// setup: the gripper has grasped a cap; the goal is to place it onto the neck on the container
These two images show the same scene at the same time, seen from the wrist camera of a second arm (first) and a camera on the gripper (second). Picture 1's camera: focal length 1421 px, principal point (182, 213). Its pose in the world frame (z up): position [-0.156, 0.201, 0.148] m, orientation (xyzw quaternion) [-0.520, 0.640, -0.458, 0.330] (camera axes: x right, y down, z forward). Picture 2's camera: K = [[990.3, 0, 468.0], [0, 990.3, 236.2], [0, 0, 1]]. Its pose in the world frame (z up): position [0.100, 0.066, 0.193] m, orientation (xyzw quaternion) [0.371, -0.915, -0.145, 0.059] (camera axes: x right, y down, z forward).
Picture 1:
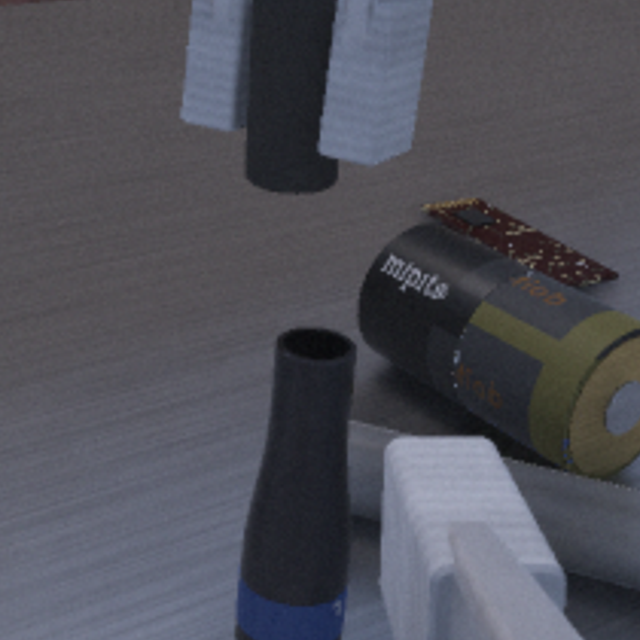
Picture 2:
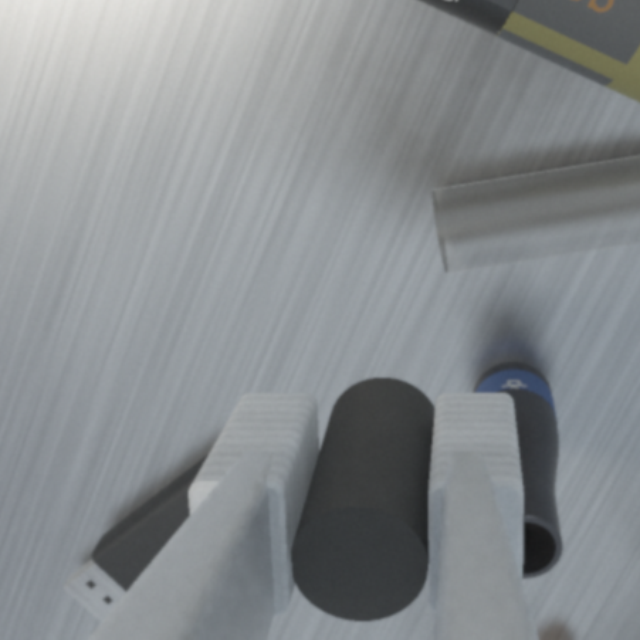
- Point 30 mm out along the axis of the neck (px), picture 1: (335, 155)
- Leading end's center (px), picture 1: (290, 177)
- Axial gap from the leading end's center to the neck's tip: 13 mm
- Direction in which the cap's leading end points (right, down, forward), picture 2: [0.02, -0.34, 0.94]
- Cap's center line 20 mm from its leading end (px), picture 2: (369, 508)
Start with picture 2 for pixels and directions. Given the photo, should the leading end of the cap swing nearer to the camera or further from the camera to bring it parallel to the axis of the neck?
Further
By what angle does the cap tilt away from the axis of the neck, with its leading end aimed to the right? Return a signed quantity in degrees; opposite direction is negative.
1
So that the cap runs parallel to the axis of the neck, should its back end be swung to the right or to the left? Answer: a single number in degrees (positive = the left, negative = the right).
-1
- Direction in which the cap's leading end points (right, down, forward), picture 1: [-0.03, 0.93, 0.38]
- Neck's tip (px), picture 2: (525, 548)
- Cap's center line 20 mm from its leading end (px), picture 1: (297, 64)
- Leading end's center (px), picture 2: (384, 425)
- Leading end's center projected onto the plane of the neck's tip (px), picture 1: (284, 248)
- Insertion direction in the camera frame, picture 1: [-0.05, 0.93, 0.36]
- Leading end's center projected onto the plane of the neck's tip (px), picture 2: (391, 384)
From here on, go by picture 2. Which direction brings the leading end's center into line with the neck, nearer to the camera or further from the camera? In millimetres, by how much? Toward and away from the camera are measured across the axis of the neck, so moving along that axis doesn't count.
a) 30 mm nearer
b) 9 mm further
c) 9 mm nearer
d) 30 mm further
d
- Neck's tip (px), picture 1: (316, 344)
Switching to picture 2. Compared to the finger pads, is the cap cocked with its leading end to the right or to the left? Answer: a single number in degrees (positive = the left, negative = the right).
-1
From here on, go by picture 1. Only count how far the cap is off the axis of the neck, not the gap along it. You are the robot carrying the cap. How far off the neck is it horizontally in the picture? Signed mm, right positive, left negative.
-7 mm
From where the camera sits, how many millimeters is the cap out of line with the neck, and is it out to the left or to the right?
7 mm, to the left
